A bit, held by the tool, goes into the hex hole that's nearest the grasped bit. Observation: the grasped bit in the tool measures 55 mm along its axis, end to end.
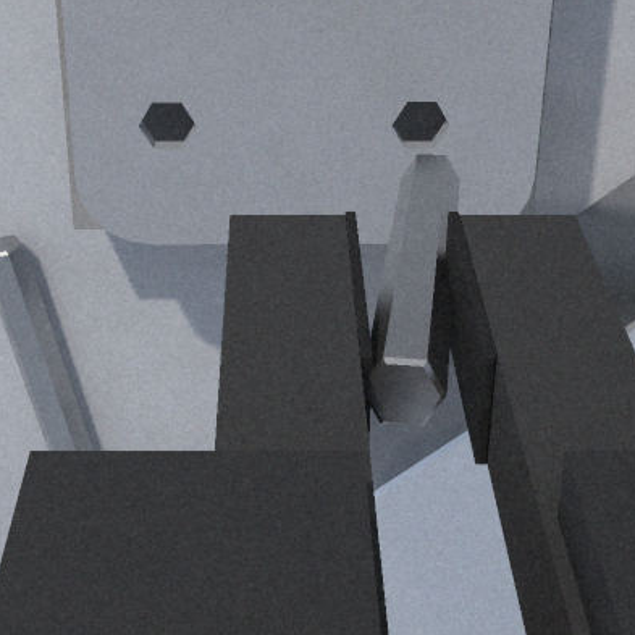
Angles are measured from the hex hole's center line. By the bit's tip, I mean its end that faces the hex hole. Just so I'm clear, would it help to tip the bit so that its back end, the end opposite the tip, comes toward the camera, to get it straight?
No

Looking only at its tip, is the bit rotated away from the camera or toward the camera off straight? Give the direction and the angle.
Away from the camera, 9°

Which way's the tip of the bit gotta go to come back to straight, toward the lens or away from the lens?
Toward

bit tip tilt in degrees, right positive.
6

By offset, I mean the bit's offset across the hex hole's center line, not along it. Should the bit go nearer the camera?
Yes

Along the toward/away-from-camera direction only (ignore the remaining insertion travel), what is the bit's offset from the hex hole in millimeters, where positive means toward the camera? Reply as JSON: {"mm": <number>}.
{"mm": -2.4}
